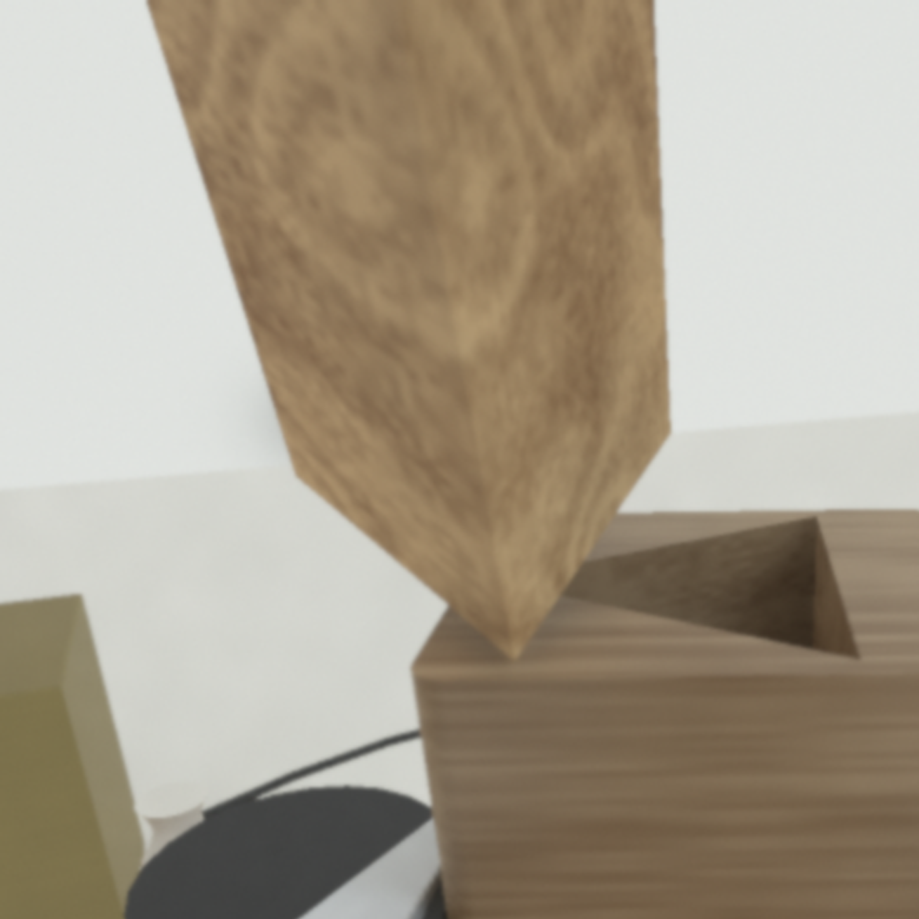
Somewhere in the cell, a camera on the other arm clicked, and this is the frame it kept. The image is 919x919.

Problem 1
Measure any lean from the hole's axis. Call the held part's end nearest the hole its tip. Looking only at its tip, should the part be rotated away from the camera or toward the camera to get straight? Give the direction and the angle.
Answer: Toward the camera, 16.3°
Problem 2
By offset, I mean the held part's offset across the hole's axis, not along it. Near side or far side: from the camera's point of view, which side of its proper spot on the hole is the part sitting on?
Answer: Far side
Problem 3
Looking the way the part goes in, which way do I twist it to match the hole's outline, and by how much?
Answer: Counterclockwise, 17.4°
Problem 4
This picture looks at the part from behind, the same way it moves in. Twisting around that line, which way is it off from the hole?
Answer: Clockwise.
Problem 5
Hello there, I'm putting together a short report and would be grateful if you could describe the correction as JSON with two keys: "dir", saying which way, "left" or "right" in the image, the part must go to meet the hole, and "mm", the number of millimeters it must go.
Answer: {"dir": "right", "mm": 23.5}
